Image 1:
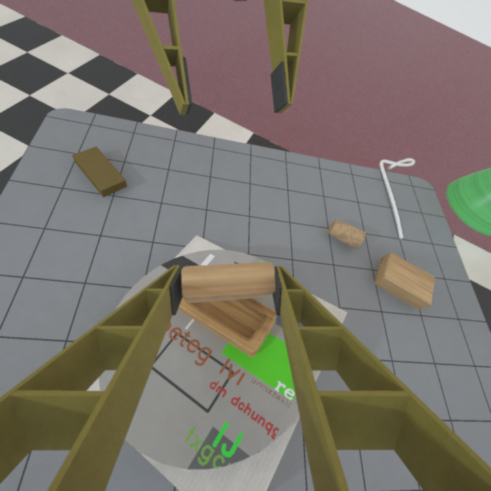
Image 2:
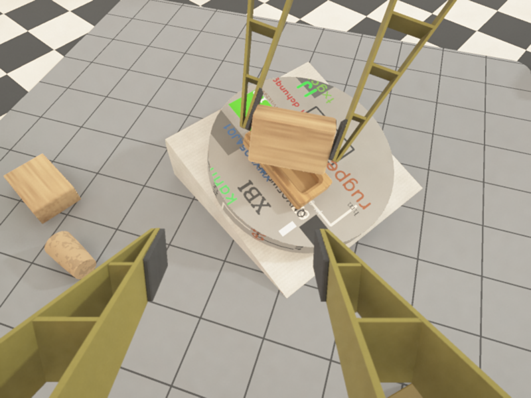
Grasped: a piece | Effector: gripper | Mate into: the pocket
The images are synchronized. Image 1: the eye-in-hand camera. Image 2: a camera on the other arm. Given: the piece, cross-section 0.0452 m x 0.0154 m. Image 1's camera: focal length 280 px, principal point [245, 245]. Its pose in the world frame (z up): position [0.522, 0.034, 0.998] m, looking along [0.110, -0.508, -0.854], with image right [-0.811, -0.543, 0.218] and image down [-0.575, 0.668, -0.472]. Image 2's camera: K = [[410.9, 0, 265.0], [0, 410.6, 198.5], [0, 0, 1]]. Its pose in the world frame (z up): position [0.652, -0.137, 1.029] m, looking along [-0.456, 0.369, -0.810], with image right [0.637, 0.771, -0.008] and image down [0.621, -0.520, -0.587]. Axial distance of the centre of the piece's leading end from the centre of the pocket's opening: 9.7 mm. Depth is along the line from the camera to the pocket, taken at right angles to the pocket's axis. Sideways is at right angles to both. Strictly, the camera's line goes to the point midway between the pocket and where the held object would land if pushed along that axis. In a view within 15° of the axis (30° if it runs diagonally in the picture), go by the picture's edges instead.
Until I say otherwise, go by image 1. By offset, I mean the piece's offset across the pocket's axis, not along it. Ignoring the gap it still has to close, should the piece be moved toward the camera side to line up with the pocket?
Yes

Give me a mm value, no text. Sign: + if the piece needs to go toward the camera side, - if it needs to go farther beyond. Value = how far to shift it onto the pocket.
7.5

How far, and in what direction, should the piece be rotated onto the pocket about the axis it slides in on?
39 degrees clockwise

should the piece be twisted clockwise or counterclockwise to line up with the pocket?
clockwise

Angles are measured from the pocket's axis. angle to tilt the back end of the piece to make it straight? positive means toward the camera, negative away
-25°

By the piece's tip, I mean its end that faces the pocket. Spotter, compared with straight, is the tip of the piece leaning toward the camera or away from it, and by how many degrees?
Away from the camera, 25°

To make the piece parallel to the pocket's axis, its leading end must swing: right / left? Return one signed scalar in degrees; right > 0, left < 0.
5

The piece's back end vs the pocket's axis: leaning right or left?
right

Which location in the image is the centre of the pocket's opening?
[224, 306]

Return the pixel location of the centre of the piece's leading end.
[224, 286]

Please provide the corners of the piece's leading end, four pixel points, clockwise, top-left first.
[185, 276], [260, 272], [263, 296], [186, 302]

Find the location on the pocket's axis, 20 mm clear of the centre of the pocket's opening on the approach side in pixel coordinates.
[220, 289]

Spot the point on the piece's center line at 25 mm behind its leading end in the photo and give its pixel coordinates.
[229, 280]

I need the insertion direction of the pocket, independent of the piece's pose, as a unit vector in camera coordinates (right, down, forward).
[0.03, 0.62, 0.78]

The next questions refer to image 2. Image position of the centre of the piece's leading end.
[287, 160]

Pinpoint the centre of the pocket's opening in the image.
[288, 158]

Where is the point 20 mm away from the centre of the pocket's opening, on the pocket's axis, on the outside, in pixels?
[296, 141]

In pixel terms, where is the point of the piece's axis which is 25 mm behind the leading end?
[294, 124]

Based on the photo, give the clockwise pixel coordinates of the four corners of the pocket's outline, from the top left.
[255, 136], [275, 124], [321, 179], [302, 193]

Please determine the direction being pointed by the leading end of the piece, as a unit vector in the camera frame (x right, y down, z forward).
[-0.12, 0.74, 0.66]

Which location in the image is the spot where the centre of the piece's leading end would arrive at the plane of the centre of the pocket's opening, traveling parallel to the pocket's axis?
[283, 168]

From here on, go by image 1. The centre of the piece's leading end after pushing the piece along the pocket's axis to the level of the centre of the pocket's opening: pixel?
[226, 294]
